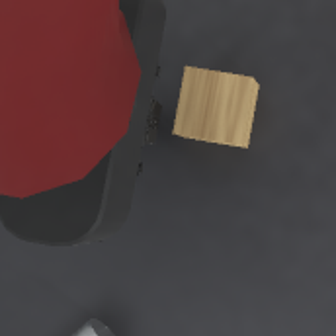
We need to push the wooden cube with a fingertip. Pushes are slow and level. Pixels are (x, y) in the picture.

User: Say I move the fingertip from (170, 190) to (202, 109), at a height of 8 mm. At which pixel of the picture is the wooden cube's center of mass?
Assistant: (217, 108)

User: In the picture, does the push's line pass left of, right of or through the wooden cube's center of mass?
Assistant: Left of it

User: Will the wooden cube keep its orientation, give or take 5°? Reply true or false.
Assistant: false
